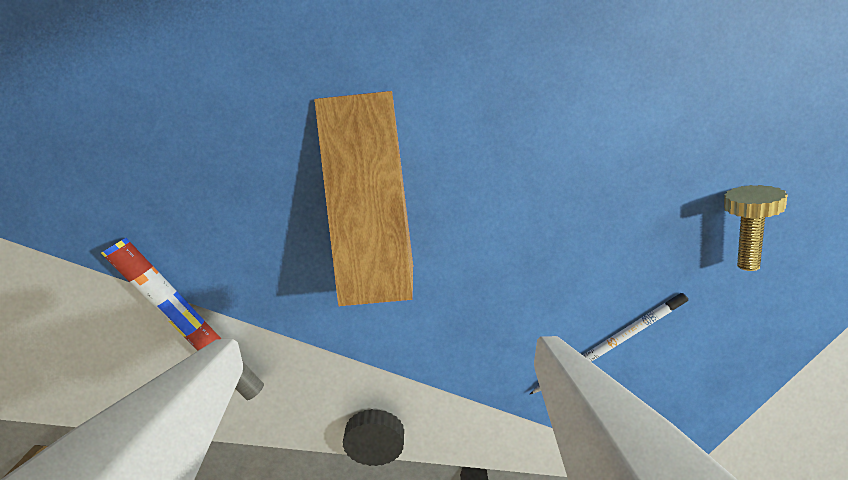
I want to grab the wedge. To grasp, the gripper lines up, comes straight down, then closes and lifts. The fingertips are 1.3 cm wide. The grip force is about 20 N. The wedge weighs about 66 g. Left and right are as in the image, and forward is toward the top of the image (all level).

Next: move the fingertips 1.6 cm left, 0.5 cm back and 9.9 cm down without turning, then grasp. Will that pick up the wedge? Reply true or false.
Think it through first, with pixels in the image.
Open fingertips: (285, 240) and (458, 239)
Their height above the table: 3.6 cm
Way in: clear.
Between the pads: nothing. They close 0.4 cm short of it.
Answer: false
